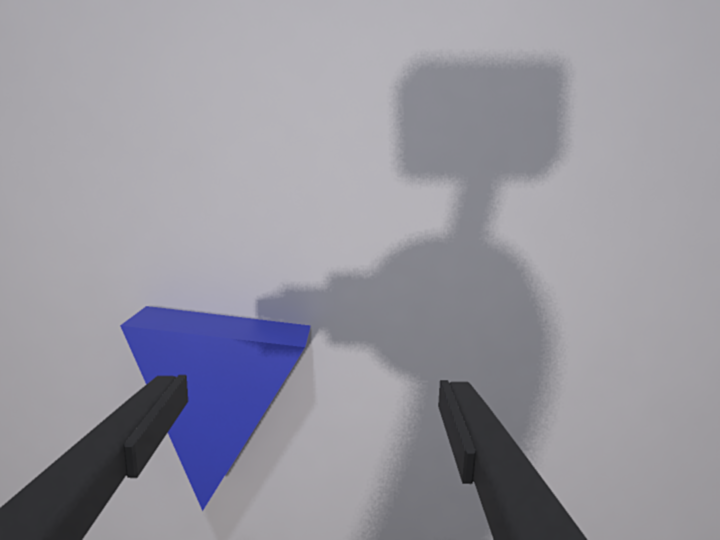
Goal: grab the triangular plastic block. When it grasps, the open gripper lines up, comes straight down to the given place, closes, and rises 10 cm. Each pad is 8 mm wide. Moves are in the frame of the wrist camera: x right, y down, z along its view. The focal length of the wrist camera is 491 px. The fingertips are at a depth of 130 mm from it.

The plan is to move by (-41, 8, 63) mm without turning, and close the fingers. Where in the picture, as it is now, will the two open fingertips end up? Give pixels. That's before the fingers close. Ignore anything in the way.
(138, 369) and (307, 372)

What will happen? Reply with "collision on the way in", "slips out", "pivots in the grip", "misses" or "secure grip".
secure grip
